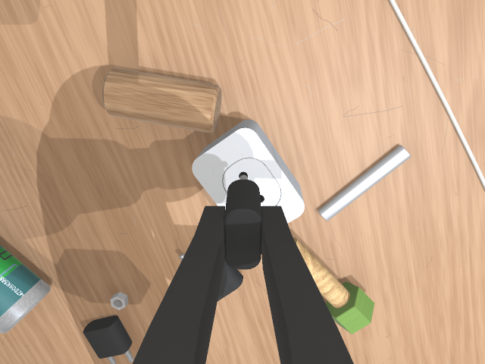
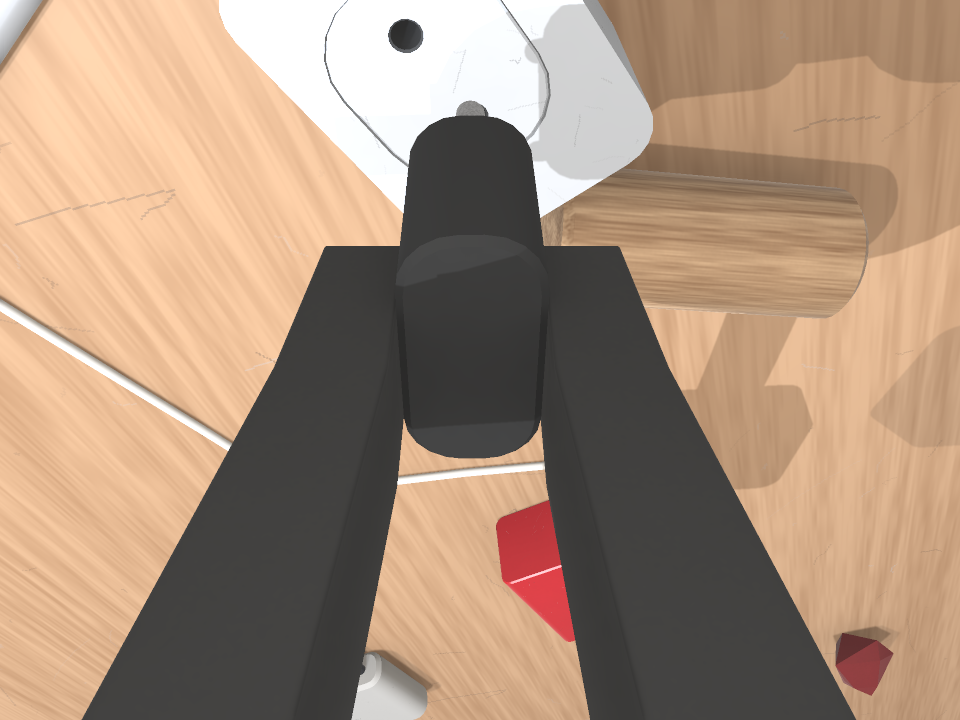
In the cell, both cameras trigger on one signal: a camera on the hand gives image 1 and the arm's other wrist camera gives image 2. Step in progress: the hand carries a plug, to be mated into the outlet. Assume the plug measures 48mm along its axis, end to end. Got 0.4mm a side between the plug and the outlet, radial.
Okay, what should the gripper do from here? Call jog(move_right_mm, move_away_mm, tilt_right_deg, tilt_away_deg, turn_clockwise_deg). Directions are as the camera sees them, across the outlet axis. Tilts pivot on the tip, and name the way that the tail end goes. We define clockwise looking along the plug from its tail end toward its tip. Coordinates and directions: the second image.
jog(-3.0, -5.1, 4, 6, -36)
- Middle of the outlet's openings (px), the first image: (251, 187)
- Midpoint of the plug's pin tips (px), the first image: (243, 192)
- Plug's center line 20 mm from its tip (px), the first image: (243, 210)
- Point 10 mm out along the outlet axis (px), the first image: (250, 193)
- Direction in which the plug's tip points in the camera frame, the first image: [0.01, -0.44, 0.90]
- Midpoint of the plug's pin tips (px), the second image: (470, 169)
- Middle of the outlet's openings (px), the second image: (440, 78)
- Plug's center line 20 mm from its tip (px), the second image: (471, 236)
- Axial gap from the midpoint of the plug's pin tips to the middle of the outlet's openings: 2.1 cm
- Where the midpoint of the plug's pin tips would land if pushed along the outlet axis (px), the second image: (461, 102)
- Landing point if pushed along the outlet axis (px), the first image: (246, 180)

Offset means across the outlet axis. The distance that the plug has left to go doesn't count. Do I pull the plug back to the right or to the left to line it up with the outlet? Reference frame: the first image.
right

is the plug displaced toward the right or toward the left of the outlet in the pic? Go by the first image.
toward the left
